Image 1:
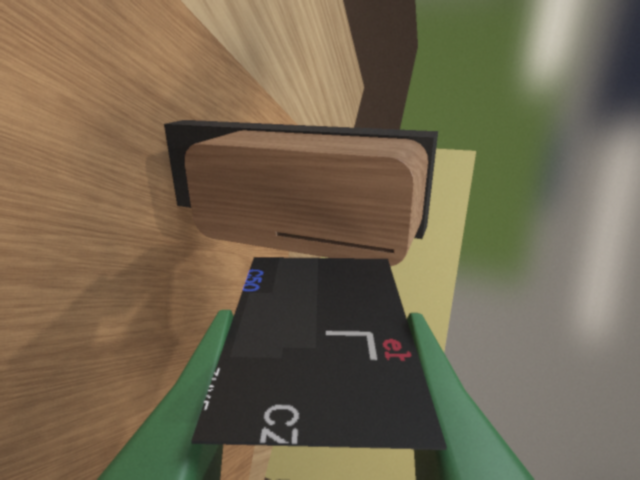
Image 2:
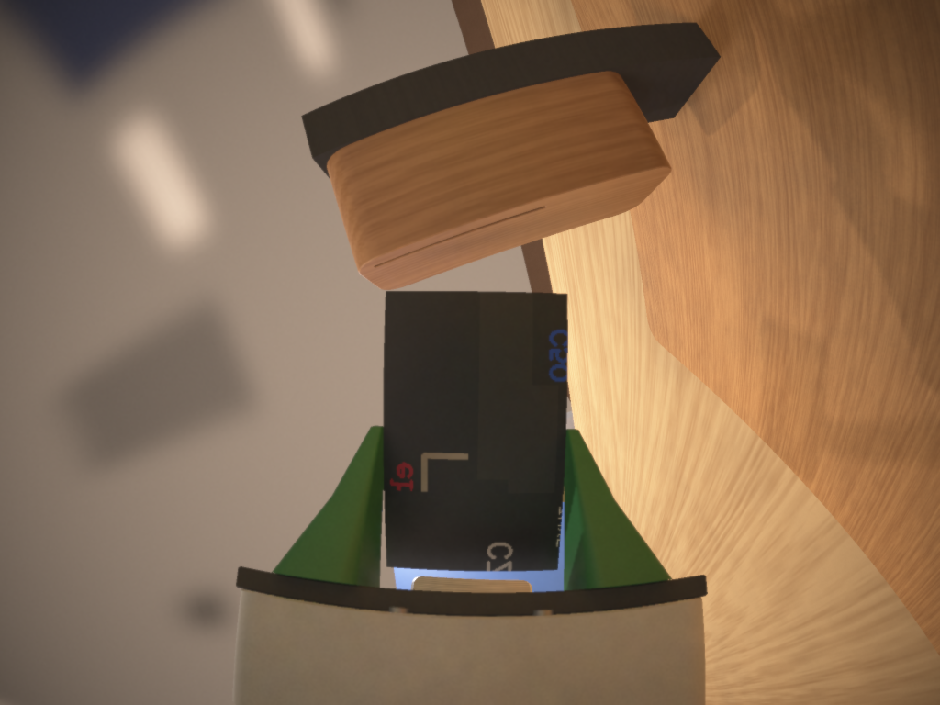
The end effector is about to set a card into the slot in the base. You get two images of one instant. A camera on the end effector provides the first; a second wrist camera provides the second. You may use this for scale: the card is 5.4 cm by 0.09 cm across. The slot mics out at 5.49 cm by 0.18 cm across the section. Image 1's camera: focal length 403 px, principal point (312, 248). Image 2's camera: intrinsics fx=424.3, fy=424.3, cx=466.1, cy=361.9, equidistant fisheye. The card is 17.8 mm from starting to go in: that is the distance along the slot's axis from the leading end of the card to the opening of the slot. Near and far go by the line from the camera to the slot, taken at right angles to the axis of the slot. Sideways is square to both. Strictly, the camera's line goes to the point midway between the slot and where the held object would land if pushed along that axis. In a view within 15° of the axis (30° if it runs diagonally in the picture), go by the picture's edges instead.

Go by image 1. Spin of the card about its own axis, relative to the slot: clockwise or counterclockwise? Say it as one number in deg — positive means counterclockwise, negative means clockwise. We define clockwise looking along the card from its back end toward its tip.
-1

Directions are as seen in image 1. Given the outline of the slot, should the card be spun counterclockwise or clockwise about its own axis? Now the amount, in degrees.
counterclockwise, 1°

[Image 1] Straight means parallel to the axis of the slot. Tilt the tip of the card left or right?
Right

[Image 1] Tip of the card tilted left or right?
Left

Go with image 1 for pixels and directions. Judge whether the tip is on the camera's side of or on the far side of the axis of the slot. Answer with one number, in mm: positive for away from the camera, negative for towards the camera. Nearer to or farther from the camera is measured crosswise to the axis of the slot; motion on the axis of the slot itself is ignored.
-1.3

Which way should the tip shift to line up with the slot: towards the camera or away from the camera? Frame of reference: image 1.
away

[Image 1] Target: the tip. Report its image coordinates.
(320, 258)

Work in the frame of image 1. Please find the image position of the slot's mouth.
(331, 242)

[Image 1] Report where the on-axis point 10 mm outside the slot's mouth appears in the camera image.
(324, 251)

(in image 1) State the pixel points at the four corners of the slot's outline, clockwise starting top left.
(277, 232), (392, 249), (392, 253), (277, 235)

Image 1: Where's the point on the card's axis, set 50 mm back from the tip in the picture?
(319, 337)

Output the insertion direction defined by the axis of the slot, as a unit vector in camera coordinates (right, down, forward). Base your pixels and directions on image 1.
[0.37, -0.40, 0.84]

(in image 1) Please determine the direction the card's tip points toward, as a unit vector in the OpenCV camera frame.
[0.03, -0.44, 0.90]

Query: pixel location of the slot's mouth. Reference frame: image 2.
(460, 234)

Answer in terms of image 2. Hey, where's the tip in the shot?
(476, 291)

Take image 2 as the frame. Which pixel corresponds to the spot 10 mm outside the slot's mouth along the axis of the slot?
(472, 265)

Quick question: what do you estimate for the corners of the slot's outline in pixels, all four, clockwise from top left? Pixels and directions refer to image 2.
(376, 265), (544, 206), (543, 208), (377, 266)

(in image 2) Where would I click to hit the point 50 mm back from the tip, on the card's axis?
(474, 461)

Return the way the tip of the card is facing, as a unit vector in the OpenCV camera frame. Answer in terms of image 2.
[0.01, -1.00, 0.02]

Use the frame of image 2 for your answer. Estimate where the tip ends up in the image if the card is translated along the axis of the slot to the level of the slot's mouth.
(456, 236)

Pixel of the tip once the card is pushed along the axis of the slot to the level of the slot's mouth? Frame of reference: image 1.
(335, 241)

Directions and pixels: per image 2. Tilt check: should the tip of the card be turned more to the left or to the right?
left

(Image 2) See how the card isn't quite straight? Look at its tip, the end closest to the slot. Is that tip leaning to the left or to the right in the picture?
Right

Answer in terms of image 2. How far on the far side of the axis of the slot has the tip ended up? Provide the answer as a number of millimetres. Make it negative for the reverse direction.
+0.5
